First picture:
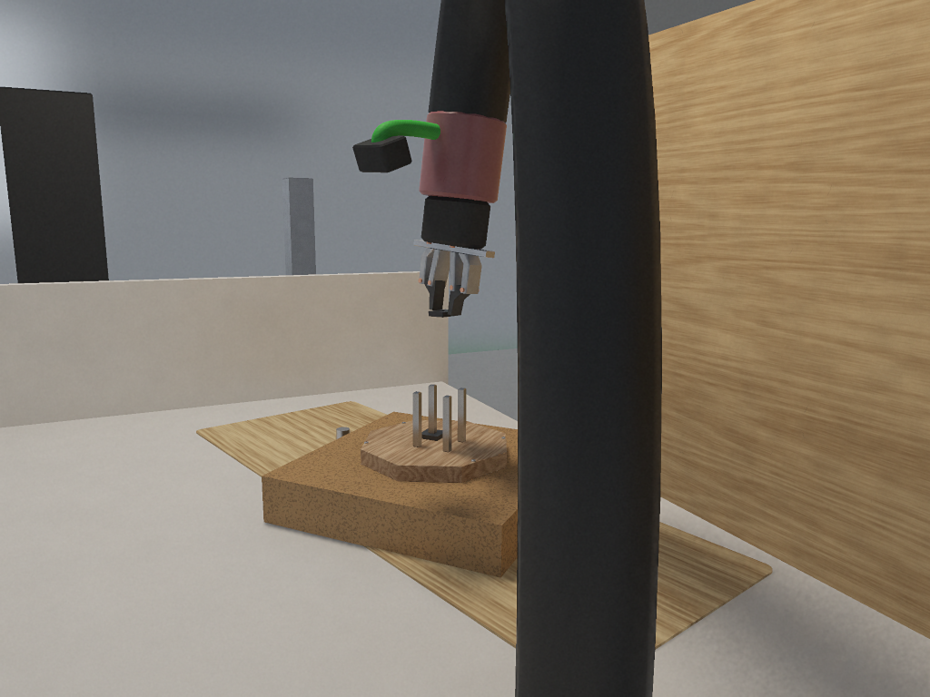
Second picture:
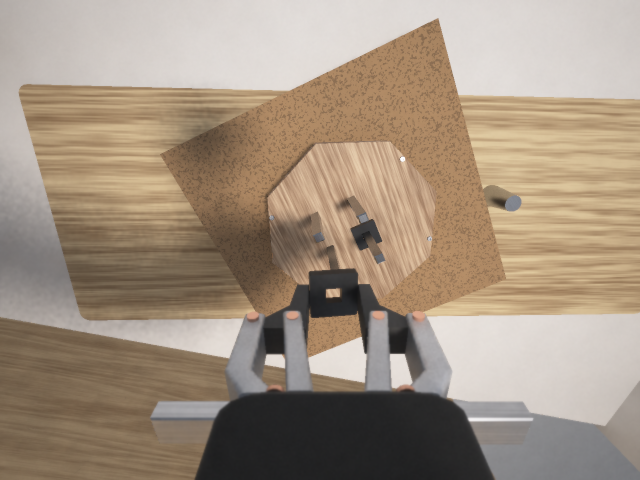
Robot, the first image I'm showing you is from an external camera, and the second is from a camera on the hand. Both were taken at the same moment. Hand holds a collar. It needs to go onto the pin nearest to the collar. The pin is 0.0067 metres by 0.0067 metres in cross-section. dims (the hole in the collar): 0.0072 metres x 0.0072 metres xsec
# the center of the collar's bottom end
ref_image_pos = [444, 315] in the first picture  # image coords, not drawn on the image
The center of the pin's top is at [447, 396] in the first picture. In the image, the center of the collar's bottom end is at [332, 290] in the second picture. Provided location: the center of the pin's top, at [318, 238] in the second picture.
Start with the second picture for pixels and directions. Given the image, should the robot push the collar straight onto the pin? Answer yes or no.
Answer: No. Tilt the collar's back end 4° left, pivoting on its leading end. Roll it 23° counterclockwise, as seen from its back end. Shift the collar 3 mm left and 2 mm away from the camera. Then slide it straight on.
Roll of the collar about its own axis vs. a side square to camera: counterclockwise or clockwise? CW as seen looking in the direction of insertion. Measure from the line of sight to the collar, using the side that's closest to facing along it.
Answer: Clockwise
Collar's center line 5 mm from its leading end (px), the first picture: [443, 310]
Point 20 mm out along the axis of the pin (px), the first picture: [447, 376]
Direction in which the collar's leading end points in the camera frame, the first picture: [0.04, 0.99, 0.15]
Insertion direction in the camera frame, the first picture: [-0.01, 0.98, 0.19]
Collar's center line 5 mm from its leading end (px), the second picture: [334, 295]
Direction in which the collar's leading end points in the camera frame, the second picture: [-0.11, -0.34, 0.94]
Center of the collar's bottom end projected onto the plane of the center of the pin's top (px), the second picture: [322, 234]
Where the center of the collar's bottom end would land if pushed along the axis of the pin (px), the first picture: [443, 395]
